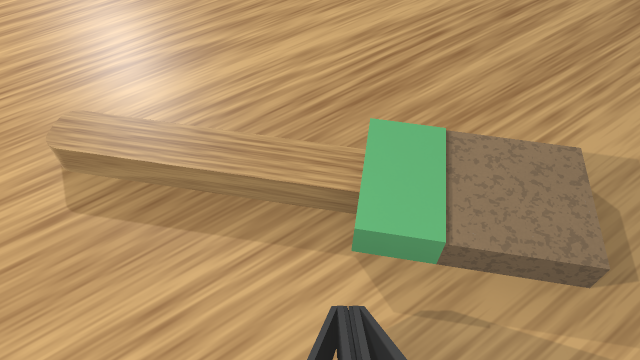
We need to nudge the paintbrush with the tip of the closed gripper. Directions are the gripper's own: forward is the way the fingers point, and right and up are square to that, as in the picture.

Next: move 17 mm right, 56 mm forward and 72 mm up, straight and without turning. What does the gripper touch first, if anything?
The paintbrush
